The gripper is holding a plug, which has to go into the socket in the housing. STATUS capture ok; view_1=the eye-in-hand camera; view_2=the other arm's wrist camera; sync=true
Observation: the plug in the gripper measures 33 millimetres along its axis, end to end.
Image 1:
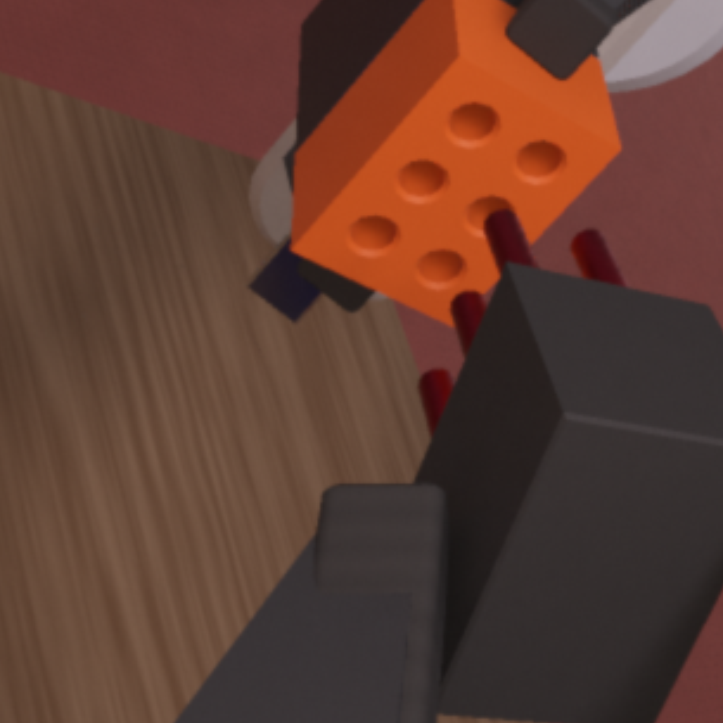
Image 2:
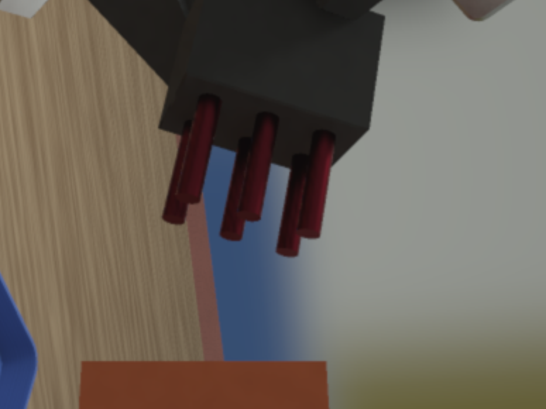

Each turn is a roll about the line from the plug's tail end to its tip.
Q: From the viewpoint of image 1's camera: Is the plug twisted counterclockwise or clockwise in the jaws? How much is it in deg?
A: Clockwise, 23°

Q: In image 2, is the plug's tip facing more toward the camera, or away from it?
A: Toward

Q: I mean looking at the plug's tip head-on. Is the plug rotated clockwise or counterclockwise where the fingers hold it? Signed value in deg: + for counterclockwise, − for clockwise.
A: 23

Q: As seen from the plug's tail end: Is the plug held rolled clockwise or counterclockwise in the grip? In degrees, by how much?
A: Clockwise, 23°
